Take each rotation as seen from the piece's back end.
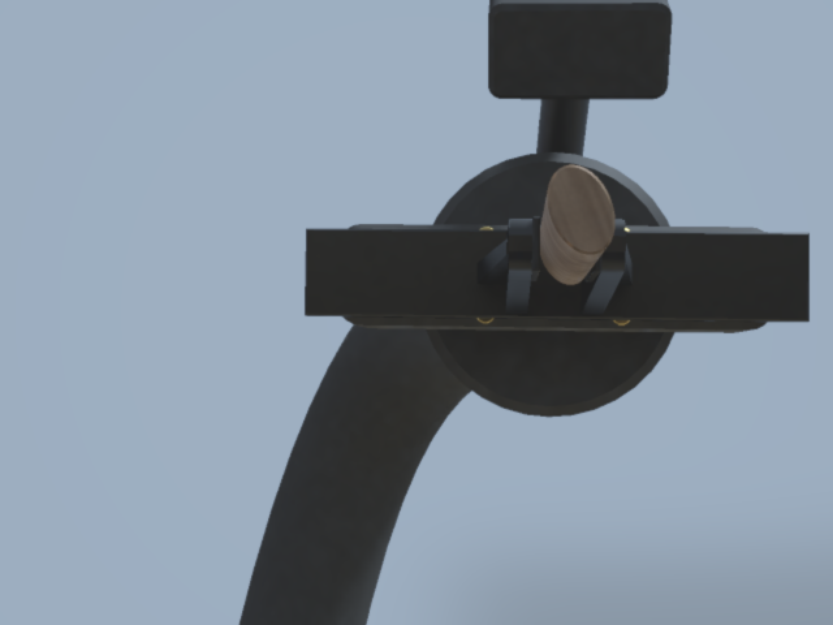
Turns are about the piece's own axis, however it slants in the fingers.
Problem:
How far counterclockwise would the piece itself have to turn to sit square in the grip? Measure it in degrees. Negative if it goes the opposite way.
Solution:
22
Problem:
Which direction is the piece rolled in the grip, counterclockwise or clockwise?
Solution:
clockwise
